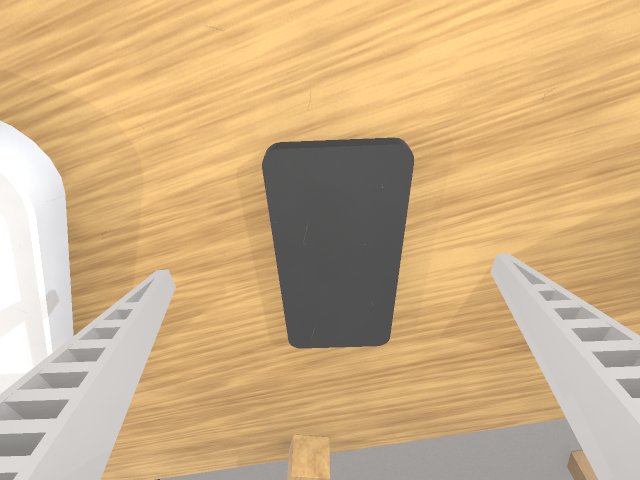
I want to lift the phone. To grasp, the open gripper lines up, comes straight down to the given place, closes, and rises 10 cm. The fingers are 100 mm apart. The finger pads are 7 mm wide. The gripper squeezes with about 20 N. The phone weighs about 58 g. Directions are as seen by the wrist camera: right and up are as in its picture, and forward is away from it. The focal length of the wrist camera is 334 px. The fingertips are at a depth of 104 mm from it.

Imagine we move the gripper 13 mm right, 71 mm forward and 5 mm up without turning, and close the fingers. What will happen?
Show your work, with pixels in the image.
Open fingertips: (255, 254) and (446, 245)
Their height above the table: 5 mm
Way in: clear.
The fingers overlap it by 3 mm from their tips.
Width at the pads: 65 mm
Once gripped, the pads press on it head-on.
Weight: about 58 g
Center of mass: (338, 264), 11 mm horizontally from the middle of where it's gripped
The pads can hold that.
Answer: It's held firmly, and lifts cleanly.
